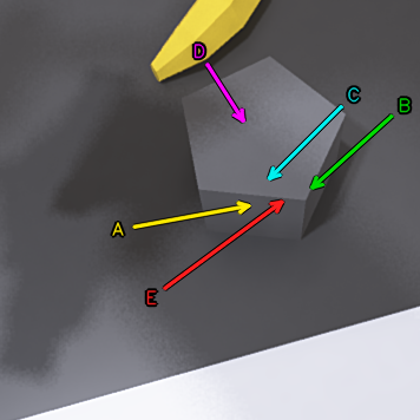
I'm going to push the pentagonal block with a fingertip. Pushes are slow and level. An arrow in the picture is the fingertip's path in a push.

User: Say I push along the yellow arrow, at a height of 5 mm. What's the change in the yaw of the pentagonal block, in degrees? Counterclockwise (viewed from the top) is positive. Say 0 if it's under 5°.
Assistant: 23
